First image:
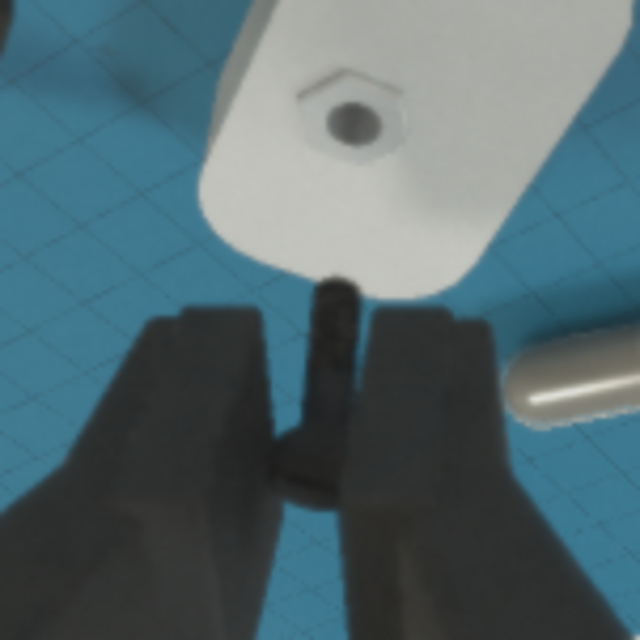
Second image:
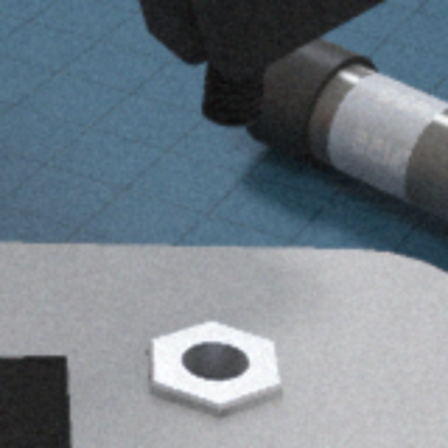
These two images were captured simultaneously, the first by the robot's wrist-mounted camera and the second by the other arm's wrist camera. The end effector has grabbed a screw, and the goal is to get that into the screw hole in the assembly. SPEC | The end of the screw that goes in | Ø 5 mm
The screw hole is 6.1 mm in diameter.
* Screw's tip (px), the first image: (337, 291)
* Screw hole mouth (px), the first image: (354, 124)
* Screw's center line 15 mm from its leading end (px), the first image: (327, 416)
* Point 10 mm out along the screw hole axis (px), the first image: (347, 189)
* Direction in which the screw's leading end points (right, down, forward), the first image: [-0.02, -0.82, 0.57]
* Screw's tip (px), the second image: (230, 114)
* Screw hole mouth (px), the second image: (215, 361)
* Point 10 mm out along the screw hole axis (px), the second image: (222, 264)
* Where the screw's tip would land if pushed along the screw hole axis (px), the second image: (212, 361)
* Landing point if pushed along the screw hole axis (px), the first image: (355, 123)

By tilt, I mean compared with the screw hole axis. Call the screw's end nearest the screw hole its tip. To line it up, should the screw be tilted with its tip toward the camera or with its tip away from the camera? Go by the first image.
Tilt it 2° with its tip away from the camera.

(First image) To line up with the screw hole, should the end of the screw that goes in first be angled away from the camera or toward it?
away

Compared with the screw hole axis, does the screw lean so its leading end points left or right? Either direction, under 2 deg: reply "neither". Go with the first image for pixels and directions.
neither

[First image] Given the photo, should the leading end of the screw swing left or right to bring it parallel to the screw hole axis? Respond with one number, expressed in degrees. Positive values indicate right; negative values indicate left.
1

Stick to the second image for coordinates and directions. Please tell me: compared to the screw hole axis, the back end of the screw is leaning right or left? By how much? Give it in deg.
2 deg right
